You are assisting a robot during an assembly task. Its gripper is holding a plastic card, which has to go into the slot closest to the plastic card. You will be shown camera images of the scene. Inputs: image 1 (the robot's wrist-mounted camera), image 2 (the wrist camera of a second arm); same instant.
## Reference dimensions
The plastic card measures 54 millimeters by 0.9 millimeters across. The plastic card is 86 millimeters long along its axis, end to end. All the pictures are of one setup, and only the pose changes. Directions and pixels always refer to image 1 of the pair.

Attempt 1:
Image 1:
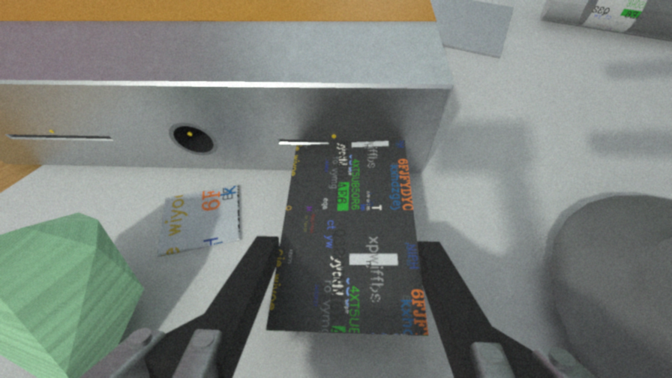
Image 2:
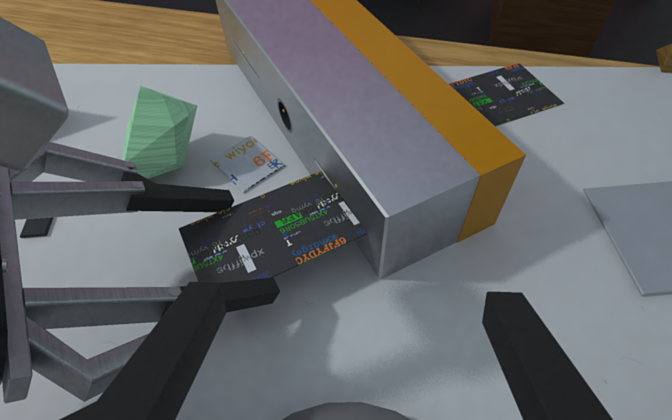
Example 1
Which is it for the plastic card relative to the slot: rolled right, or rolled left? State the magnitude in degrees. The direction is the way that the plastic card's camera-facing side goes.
5° left

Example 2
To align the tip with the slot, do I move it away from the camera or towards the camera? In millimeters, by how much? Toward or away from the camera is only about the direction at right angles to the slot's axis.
0.4 mm away

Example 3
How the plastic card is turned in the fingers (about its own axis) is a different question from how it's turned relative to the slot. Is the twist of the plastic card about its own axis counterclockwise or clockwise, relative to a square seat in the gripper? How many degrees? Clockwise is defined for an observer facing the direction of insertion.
5° counterclockwise

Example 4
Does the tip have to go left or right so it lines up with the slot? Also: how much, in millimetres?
7.7 mm left

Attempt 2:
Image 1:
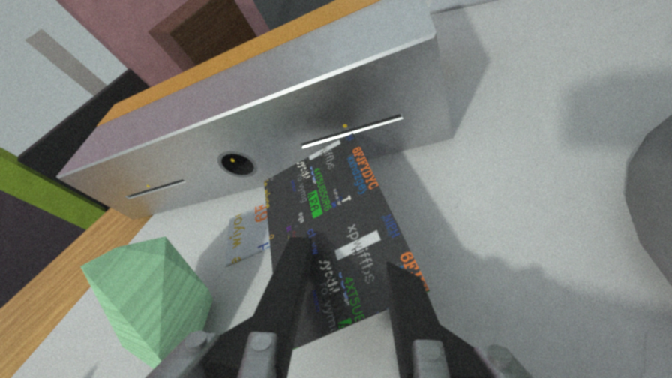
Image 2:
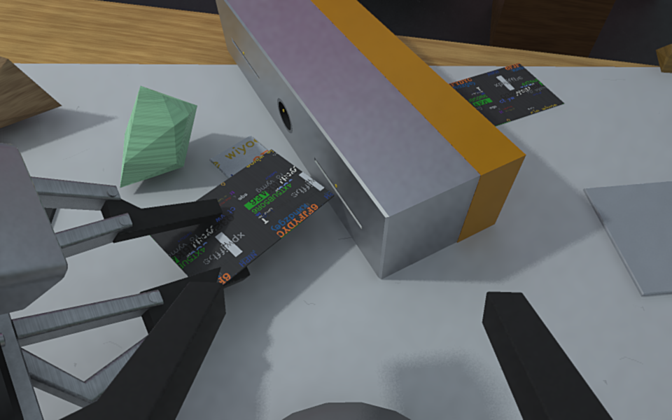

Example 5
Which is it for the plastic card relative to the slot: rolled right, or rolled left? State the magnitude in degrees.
2° left

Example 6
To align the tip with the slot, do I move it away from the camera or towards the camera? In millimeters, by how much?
10.6 mm towards

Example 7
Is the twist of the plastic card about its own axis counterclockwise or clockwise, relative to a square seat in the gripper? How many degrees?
25° counterclockwise

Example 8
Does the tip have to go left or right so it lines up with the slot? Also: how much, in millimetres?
20.1 mm right

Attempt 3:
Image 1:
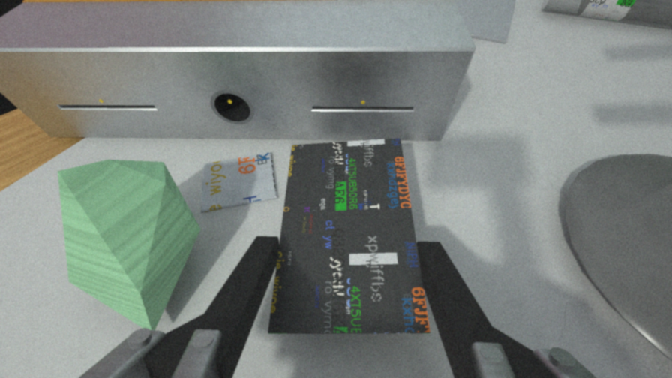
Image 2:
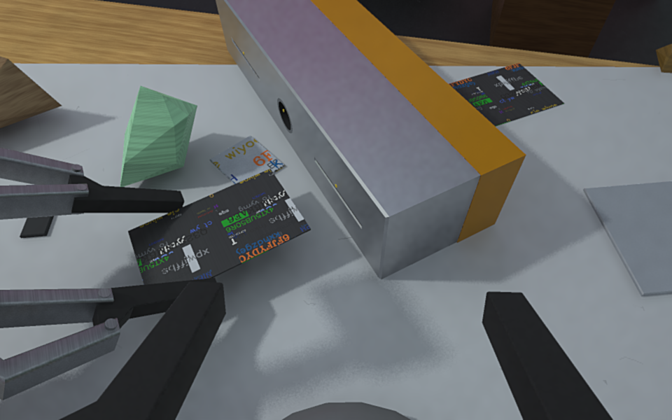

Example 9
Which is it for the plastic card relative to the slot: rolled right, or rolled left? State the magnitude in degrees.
5° left

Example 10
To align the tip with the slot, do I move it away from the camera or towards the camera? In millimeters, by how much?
0.2 mm towards

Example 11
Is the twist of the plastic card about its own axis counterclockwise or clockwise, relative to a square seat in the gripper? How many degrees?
5° counterclockwise

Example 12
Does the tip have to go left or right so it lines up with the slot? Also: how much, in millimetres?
9.0 mm right
